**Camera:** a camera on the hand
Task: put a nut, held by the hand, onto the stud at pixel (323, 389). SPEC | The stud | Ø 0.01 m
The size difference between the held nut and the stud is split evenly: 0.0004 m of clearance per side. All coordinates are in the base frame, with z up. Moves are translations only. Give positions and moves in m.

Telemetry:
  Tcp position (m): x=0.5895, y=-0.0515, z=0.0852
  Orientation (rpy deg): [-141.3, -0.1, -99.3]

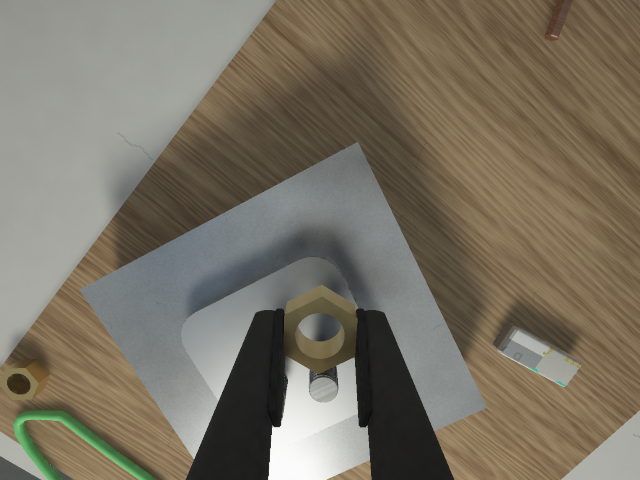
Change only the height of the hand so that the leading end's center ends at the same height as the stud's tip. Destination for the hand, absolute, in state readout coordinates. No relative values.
x=0.5895, y=-0.0515, z=0.0591
